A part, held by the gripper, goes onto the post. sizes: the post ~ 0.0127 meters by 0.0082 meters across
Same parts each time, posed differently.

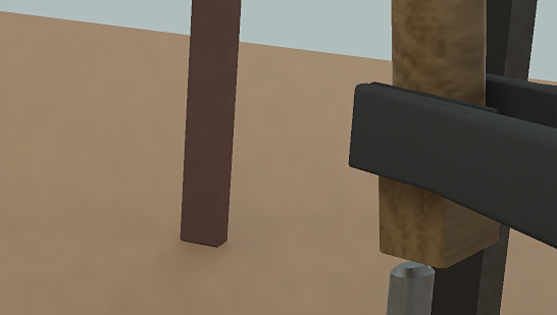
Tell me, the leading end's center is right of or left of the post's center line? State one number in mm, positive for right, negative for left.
5.9
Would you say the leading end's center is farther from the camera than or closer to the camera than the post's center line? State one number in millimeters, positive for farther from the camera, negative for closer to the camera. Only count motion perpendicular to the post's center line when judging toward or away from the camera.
-5.8
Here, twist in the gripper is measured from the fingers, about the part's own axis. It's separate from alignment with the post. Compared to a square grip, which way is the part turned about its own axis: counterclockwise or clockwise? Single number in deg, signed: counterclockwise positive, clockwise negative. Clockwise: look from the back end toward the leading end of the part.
0
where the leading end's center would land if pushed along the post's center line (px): (436, 273)
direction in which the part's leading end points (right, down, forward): [0.07, 0.94, 0.34]

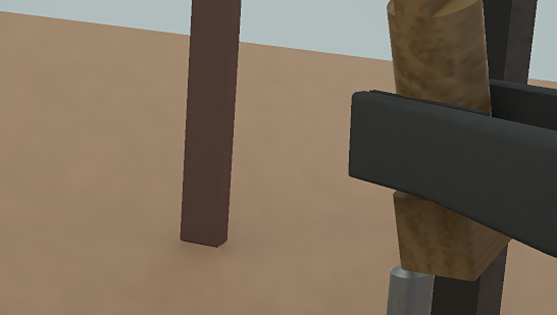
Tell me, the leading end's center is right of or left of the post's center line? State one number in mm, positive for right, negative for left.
10.6
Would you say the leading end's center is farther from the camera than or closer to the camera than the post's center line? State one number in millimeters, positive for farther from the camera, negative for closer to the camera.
-9.2
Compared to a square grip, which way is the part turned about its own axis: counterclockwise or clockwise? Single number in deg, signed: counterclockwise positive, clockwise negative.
16
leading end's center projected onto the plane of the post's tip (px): (454, 280)
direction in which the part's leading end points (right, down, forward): [0.17, 0.88, 0.44]

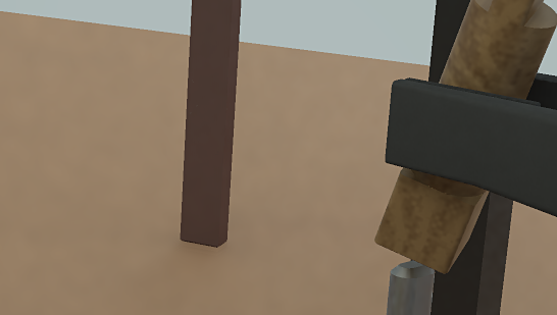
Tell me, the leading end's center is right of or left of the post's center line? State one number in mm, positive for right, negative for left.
1.6
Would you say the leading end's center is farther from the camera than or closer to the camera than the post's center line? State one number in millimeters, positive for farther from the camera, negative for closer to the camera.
2.2
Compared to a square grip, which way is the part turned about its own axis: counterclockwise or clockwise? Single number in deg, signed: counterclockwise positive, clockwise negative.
17
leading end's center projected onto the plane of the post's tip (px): (419, 262)
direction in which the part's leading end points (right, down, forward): [-0.25, 0.83, 0.49]

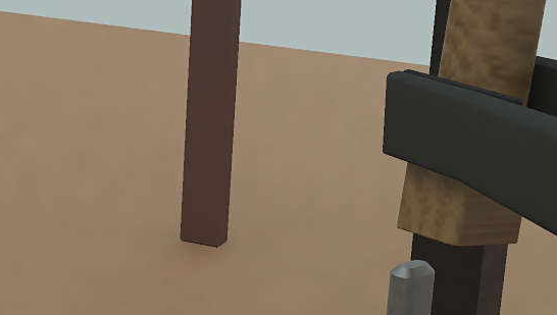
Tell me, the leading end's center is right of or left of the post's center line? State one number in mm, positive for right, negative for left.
9.9
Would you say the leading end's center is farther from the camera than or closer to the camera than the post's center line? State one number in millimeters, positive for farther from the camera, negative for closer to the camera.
-7.0
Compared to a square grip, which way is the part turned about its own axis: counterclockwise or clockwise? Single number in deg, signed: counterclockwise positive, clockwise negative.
0
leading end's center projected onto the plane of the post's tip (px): (452, 277)
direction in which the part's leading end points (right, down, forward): [-0.13, 0.97, 0.19]

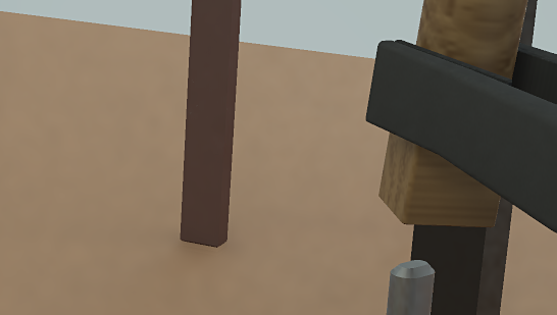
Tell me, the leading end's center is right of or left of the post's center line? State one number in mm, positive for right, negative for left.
4.1
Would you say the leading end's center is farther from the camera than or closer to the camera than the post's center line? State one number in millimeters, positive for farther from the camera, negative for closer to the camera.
-3.1
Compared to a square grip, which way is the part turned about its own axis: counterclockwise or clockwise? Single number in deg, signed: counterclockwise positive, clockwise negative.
-28
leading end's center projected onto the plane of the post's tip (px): (429, 269)
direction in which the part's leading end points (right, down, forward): [-0.11, 0.93, 0.36]

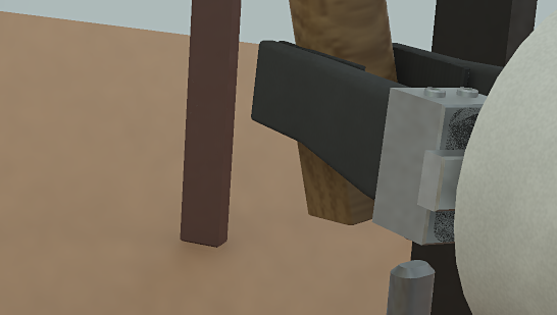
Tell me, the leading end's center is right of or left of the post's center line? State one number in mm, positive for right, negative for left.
-12.7
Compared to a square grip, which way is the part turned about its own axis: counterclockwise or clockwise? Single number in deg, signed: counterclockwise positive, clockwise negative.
-1
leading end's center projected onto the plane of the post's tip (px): (363, 260)
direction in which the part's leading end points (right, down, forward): [0.17, 0.95, 0.25]

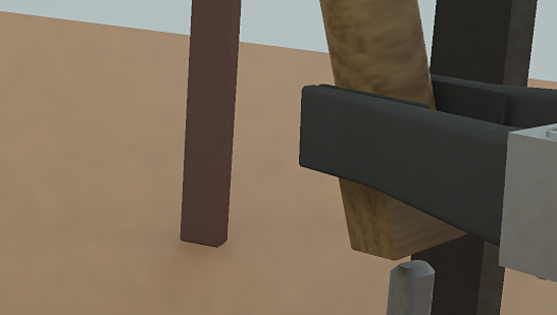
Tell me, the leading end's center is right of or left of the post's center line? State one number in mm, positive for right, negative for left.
-1.3
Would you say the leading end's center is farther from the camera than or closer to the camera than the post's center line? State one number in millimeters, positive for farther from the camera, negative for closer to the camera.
-0.8
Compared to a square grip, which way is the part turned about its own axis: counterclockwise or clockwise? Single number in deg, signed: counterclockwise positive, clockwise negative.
-12
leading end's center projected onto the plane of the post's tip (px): (408, 264)
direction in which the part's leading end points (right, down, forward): [0.21, 0.95, 0.24]
